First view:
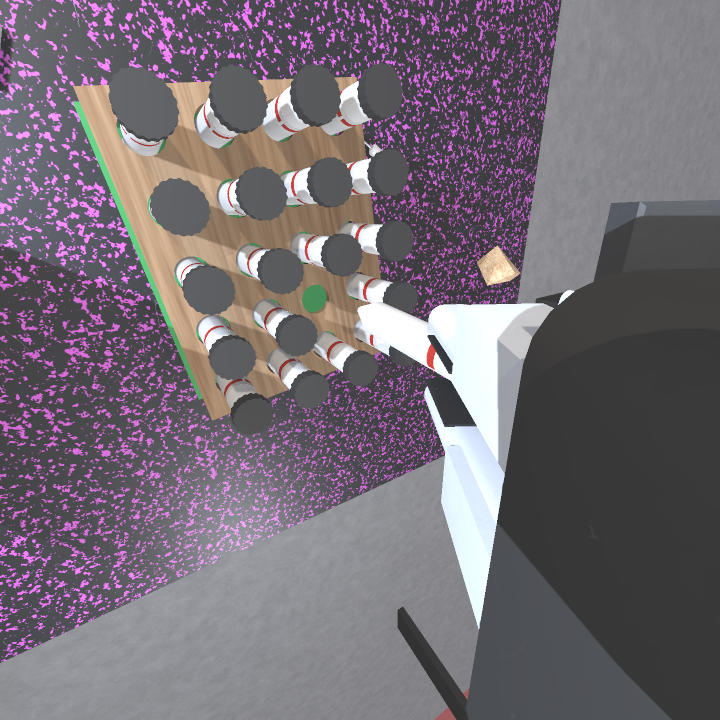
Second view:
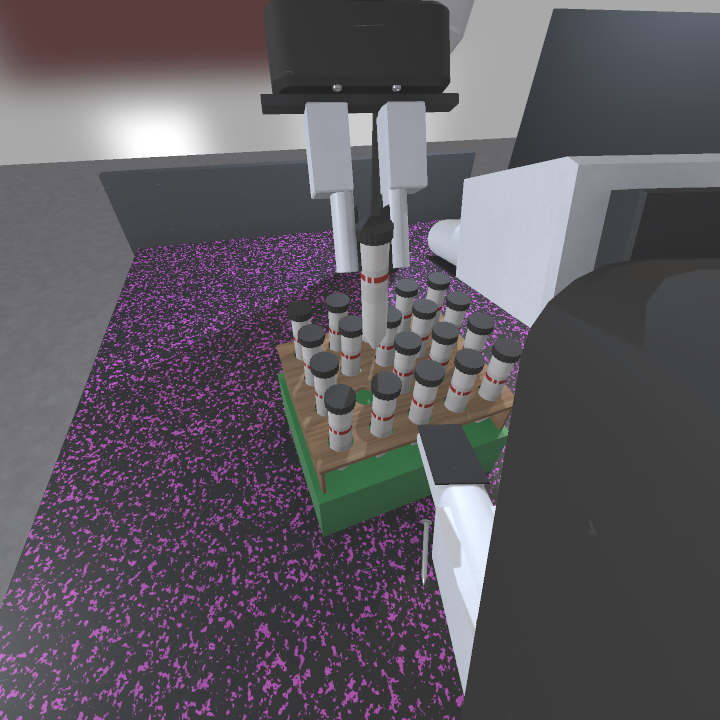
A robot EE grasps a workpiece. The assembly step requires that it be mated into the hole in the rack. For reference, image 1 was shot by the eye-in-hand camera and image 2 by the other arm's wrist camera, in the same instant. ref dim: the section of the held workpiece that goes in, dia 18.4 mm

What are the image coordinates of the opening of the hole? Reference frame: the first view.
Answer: (315, 299)
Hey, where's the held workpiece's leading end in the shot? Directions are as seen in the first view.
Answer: (360, 310)
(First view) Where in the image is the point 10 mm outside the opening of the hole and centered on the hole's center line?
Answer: (321, 301)
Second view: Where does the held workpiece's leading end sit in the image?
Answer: (374, 347)
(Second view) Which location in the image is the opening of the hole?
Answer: (365, 395)
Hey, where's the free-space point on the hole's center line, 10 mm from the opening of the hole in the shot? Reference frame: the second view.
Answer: (365, 388)
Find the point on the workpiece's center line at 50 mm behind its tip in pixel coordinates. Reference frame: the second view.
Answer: (374, 297)
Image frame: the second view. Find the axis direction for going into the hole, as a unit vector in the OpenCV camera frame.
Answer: [-0.01, 0.72, 0.69]
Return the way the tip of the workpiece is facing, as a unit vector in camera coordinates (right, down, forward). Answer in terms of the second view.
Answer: [0.04, 0.69, 0.72]
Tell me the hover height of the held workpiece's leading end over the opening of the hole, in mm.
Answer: 61.7 mm
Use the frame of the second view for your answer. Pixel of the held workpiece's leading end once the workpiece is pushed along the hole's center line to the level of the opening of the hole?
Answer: (371, 396)
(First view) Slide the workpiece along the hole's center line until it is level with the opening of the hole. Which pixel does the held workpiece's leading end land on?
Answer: (317, 291)
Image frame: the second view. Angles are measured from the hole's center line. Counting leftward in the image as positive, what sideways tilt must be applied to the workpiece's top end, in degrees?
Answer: -3°
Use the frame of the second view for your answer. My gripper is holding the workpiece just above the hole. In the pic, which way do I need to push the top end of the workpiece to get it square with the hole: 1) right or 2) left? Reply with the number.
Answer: 1
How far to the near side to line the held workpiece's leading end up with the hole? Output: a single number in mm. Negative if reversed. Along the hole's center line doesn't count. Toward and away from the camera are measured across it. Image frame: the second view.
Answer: -0.1
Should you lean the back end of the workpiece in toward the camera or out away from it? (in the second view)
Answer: away
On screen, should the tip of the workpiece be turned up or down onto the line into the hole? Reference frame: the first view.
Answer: down
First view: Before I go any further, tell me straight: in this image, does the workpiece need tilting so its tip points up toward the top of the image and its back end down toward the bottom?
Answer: No
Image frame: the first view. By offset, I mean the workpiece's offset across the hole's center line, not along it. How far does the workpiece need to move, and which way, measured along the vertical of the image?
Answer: 5.4 mm toward the bottom
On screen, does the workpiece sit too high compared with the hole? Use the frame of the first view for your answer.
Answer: Yes
